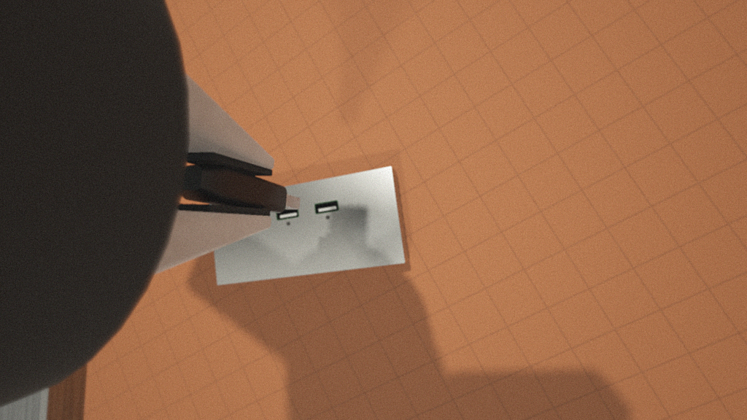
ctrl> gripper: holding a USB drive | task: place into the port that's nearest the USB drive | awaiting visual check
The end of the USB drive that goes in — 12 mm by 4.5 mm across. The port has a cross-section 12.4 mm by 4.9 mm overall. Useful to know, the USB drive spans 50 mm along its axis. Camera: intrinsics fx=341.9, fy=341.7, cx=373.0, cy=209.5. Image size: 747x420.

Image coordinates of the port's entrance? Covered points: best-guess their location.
(326, 207)

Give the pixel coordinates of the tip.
(286, 203)

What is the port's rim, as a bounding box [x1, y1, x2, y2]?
[314, 200, 338, 213]

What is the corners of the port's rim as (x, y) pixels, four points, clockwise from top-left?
(314, 204), (337, 200), (338, 210), (315, 213)

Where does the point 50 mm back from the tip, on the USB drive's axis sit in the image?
(187, 178)

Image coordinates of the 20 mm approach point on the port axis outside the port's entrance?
(309, 204)

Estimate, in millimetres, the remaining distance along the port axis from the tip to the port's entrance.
41 mm

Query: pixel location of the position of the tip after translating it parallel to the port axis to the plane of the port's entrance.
(325, 208)

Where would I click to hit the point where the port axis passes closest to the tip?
(287, 201)

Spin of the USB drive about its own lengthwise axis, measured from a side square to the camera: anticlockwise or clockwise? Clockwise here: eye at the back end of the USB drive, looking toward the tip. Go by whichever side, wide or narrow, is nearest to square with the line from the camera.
Anticlockwise

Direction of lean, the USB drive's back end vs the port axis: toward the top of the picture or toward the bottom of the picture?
Up

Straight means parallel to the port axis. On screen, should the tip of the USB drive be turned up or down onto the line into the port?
up

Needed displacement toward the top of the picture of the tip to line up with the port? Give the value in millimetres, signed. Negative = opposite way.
1

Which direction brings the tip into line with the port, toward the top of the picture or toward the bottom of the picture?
Up

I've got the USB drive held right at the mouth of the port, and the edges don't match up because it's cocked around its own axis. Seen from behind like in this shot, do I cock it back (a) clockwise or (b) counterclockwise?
b

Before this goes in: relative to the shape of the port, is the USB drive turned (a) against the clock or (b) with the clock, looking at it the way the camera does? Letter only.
b
